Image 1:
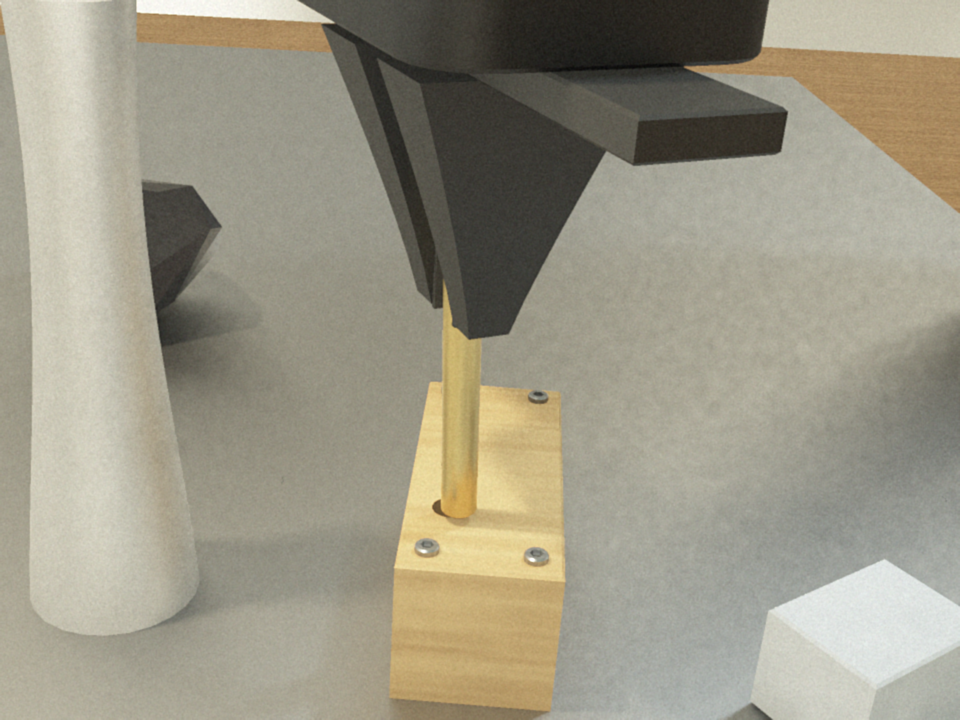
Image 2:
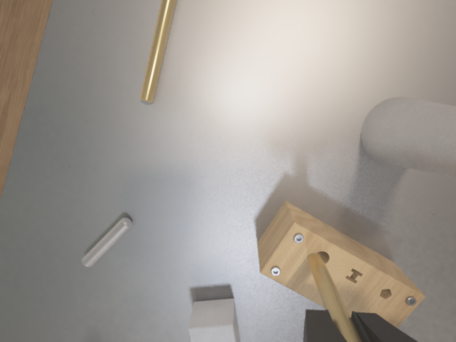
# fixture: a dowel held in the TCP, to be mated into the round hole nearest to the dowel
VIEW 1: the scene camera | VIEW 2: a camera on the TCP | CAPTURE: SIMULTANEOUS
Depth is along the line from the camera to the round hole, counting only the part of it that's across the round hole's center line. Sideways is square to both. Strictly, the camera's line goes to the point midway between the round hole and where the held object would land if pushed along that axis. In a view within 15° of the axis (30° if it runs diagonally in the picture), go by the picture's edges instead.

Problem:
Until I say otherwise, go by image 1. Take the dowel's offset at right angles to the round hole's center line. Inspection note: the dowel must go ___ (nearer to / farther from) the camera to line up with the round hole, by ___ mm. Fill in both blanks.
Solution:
Farther from, 3.2 mm
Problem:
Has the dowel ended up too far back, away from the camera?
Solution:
No
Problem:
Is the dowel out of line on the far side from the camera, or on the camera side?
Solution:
On the camera side, 3.2 mm.
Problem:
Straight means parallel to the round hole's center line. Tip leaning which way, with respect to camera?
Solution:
Away from the camera.
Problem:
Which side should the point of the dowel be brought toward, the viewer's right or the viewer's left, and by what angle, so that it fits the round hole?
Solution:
The viewer's left, 2.2°
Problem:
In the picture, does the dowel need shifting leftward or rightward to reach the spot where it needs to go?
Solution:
It needs shifting leftward.
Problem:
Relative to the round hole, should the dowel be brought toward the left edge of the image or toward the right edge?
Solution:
It should be brought toward the left edge.
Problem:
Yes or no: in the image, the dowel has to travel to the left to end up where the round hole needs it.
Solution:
Yes
